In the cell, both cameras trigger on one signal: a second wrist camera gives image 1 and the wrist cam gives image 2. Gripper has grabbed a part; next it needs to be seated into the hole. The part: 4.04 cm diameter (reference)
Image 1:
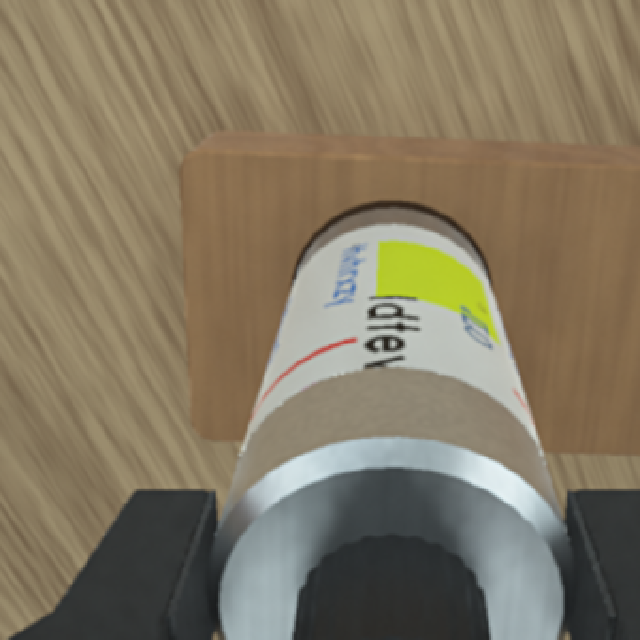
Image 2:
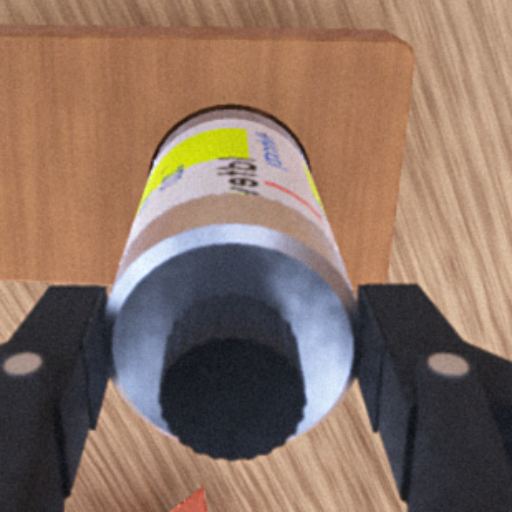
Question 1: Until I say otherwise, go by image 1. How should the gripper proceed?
It's lined up and straight, so guide it straight in.
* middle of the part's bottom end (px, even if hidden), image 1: (391, 297)
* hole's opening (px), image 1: (391, 296)
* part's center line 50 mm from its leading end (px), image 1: (391, 446)
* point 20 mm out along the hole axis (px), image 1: (391, 342)
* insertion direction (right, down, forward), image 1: [0.00, -0.29, 0.96]
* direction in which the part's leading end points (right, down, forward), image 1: [0.00, -0.30, 0.95]
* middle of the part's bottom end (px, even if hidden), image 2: (229, 185)
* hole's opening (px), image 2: (229, 185)
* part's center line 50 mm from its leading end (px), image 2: (230, 271)
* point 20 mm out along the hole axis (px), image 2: (229, 213)
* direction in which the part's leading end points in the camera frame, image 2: [0.05, -0.36, 0.93]
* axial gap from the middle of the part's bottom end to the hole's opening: 0.3 mm
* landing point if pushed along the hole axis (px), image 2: (229, 185)
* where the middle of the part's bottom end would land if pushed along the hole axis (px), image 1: (391, 296)
